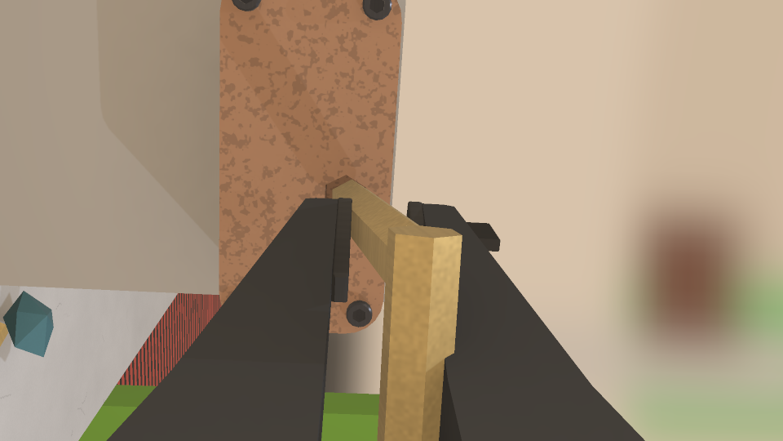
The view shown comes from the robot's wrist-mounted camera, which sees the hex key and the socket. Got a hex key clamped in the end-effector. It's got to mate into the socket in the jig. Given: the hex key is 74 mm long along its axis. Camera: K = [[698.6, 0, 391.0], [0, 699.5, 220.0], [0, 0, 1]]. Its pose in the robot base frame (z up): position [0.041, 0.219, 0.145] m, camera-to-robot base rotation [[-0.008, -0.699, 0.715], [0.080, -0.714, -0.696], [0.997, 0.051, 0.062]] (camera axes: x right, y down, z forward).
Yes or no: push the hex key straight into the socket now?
No. Tilt the hex key's back end 8° to the left and 6° toward the bottom of the picture, pivoting on its tip. Move the hex key 1 mm to the left. Then push it straight in.
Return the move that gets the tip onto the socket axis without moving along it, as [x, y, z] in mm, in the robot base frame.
[0.0, -0.1, -1.3]
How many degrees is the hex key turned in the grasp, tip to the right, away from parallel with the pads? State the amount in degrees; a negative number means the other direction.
-8
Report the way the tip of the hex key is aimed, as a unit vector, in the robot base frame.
[0.80, -0.58, -0.13]
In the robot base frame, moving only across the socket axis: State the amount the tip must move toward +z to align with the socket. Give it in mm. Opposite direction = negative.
-1
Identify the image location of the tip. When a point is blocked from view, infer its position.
(350, 200)
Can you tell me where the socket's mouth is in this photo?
(344, 197)
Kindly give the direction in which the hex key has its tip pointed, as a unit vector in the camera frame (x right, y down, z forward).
[-0.18, -0.15, 0.97]
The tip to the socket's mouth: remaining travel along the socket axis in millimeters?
Can't tell exactly from nearly end-on: roughly 0 to 7 mm. A side view would help.
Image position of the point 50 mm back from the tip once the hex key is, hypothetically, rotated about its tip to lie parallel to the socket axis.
(347, 276)
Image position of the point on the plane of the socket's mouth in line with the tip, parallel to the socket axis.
(350, 197)
